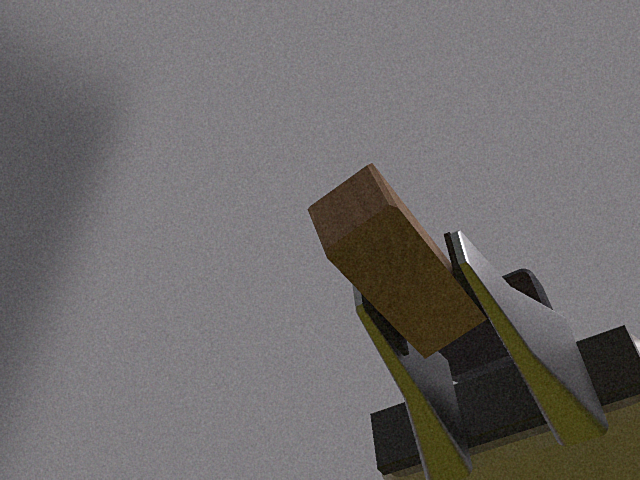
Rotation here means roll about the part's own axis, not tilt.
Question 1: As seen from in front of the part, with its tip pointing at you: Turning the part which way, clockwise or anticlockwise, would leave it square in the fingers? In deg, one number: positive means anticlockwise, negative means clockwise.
-12.2

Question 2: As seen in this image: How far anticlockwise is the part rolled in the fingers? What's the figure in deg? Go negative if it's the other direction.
12.2

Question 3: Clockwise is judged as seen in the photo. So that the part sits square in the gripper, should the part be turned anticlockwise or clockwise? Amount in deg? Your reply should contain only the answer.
12.2° clockwise
